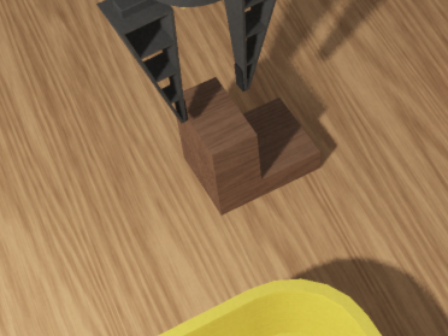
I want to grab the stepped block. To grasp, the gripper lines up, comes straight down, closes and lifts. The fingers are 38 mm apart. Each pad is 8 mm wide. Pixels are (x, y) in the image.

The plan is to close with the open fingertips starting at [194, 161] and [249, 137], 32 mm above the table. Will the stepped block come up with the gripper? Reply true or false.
true
